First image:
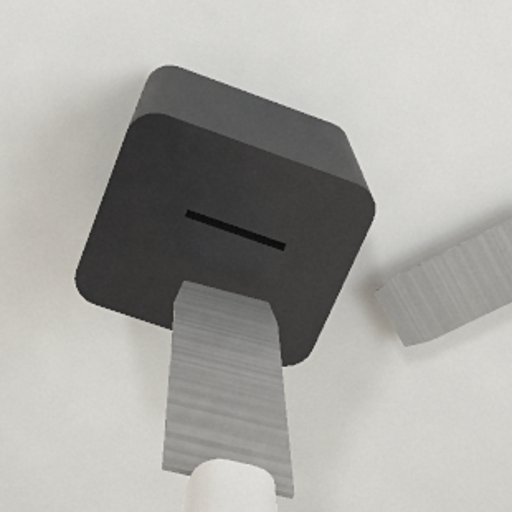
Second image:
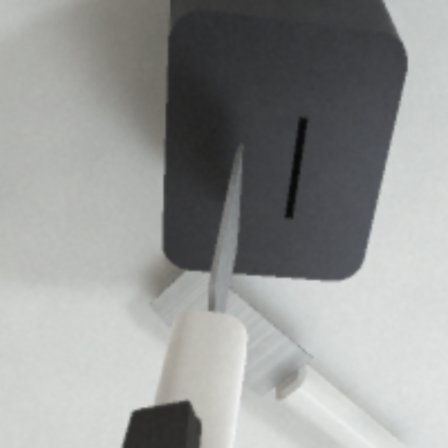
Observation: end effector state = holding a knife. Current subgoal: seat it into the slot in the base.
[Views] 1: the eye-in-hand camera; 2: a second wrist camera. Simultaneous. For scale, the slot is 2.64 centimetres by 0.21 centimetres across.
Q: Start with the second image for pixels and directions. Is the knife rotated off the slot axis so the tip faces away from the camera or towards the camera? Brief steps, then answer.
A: Tip at (239, 186)
50 mm back along its center line: (214, 315)
If it were straight, that would be at (248, 306)
The difference has a component of 6.6 px away from the camera
At about 4.12 px/mm, that's 6.6 / 4.12 = 1.6 mm
Its back end leans asin(1.6 / 50) = 2° that way, so its tip points towards the camera
Answer: Towards
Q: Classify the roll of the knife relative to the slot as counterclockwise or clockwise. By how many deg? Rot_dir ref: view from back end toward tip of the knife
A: 3° counterclockwise
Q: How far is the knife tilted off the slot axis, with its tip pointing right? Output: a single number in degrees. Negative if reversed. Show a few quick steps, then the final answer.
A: Tip at (239, 186)
50 mm back along its center line: (214, 315)
If it were straight, that would be at (248, 306)
The difference has a component of 35.2 px left
At about 4.91 px/mm, that's 35.2 / 4.91 = 7.2 mm
Its back end leans asin(7.2 / 50) = 8° that way, so its tip points right
Answer: 8
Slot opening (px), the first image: (235, 230)
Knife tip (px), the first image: (226, 292)
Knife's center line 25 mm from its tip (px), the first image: (227, 363)
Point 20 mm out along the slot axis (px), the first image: (236, 268)
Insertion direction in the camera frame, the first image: [0.00, -0.29, 0.96]
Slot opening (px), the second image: (295, 170)
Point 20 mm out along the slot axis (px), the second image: (302, 211)
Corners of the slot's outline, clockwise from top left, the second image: (299, 116), (308, 117), (292, 219), (284, 218)
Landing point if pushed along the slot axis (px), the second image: (238, 175)
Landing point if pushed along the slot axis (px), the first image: (226, 281)
